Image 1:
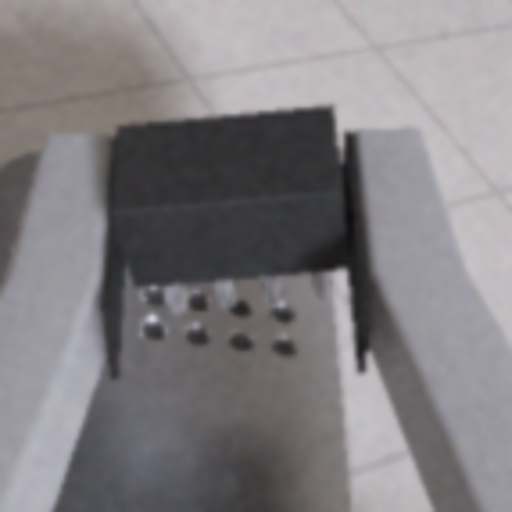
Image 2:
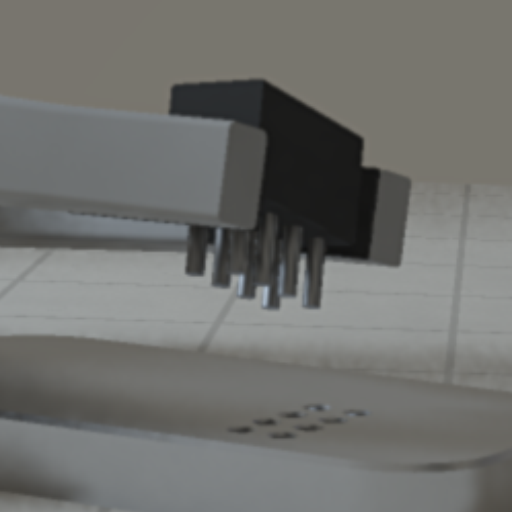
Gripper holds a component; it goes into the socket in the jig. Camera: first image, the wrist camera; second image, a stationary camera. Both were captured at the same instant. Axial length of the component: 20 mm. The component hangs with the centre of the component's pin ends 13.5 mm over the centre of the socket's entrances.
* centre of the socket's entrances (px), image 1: (219, 320)
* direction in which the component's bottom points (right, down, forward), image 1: [0.12, 0.68, 0.72]

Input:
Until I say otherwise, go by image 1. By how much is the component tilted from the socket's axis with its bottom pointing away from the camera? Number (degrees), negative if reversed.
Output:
13

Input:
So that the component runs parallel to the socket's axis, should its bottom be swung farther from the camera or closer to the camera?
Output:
closer
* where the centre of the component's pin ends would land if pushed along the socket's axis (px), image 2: (253, 415)
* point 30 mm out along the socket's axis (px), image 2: (303, 140)
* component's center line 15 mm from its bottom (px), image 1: (231, 190)
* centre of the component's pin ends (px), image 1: (250, 279)

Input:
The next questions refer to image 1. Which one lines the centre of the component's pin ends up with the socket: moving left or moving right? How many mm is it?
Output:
1.8 mm left

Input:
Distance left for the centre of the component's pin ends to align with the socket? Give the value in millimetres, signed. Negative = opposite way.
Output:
1.8
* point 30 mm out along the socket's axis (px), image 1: (282, 127)

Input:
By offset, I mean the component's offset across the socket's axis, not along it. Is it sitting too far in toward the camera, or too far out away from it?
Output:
Too far in toward the camera

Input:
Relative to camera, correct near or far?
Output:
Far
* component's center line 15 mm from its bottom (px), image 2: (266, 155)
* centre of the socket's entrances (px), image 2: (300, 421)
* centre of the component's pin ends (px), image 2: (254, 291)

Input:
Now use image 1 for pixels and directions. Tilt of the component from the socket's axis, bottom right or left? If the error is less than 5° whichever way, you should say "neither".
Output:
right

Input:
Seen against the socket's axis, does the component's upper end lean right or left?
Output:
left
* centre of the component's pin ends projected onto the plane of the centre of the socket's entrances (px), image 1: (223, 359)

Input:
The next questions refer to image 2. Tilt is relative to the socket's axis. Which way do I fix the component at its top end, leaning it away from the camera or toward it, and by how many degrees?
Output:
Toward the camera, 21°
